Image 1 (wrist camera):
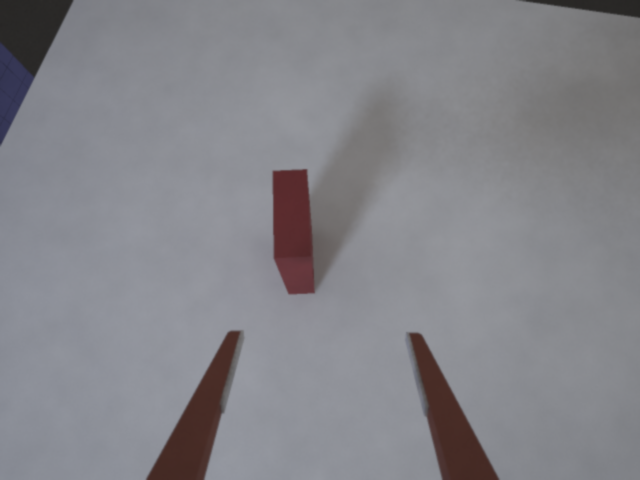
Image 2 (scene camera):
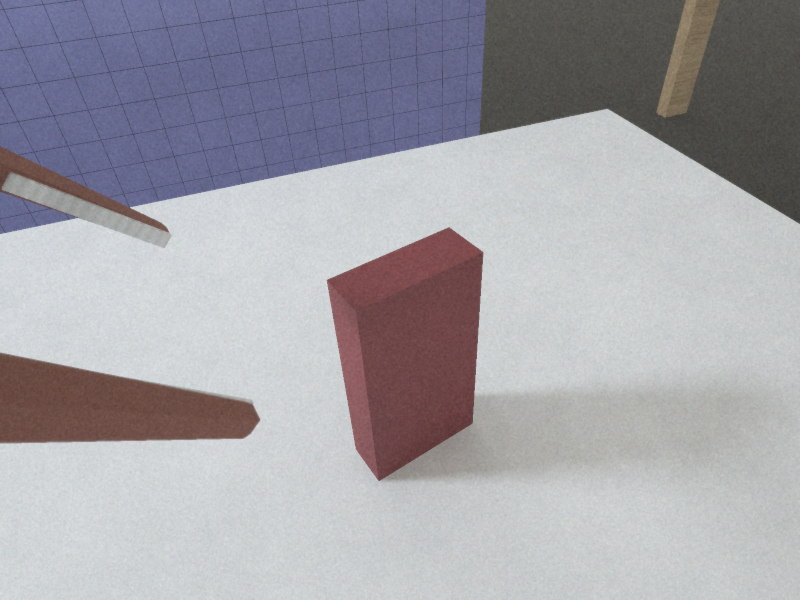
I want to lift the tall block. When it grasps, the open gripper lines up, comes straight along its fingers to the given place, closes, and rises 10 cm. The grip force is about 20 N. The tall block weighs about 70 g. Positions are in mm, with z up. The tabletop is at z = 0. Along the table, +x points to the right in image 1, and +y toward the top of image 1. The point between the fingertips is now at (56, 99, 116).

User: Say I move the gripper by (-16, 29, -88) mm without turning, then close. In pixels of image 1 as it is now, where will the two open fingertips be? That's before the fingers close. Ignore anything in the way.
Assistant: (247, 300) and (350, 301)

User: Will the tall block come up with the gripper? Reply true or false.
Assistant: false

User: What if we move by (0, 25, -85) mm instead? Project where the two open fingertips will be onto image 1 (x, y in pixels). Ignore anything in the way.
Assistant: (271, 307) and (377, 308)

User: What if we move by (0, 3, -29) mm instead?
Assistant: (255, 332) and (393, 334)

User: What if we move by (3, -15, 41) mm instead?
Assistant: (224, 372) and (443, 375)

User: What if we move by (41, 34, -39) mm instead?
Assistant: (341, 274) and (467, 276)

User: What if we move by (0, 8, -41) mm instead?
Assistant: (259, 326) and (389, 327)

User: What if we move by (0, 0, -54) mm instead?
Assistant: (262, 344) and (386, 346)

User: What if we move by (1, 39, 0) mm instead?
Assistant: (252, 240) and (402, 241)

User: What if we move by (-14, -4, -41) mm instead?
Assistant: (228, 352) and (360, 353)
